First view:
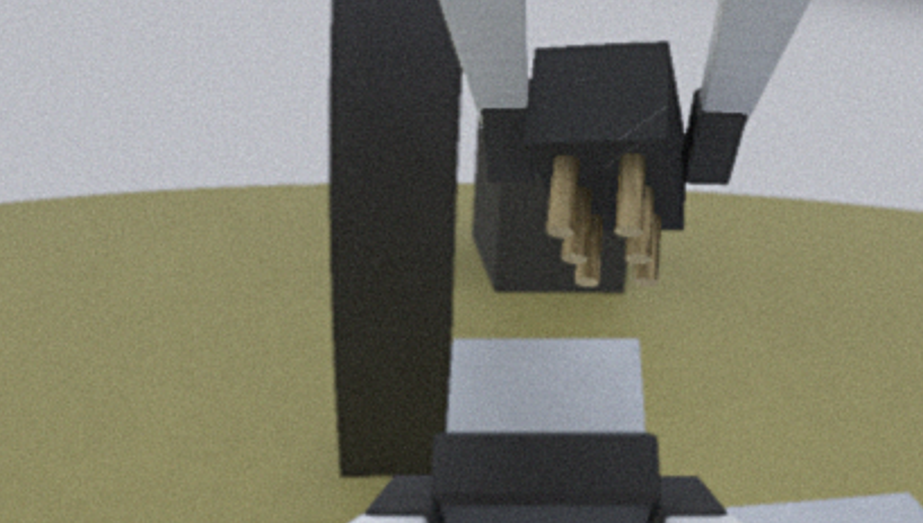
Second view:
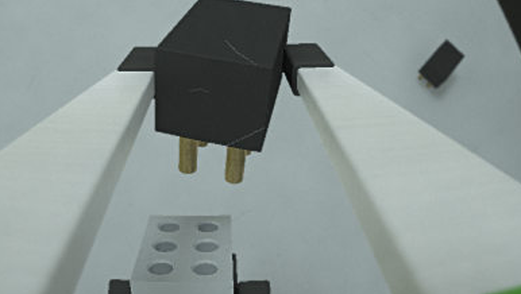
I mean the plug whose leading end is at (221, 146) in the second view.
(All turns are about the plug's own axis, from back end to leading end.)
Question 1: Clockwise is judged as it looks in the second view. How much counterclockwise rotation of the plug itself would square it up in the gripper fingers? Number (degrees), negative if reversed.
13.7

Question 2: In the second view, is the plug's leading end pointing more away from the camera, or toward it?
away

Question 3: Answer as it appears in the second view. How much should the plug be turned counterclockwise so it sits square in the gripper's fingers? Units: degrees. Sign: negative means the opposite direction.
13.7

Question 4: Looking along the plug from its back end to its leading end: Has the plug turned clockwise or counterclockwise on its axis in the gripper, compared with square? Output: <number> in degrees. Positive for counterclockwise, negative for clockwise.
-13.7
